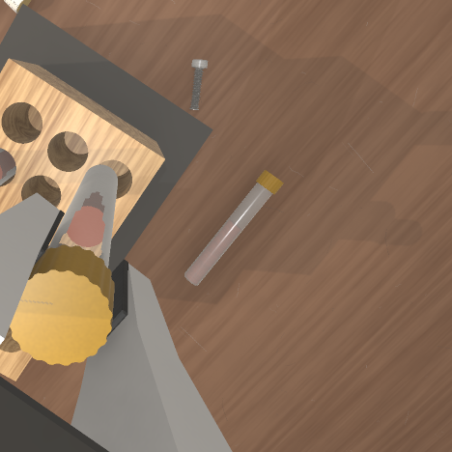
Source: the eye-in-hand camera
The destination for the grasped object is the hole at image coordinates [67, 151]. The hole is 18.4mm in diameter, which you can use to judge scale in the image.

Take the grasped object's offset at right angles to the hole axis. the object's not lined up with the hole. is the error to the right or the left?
to the right
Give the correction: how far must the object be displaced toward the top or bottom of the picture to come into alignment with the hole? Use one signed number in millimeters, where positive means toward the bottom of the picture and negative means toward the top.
-12 mm
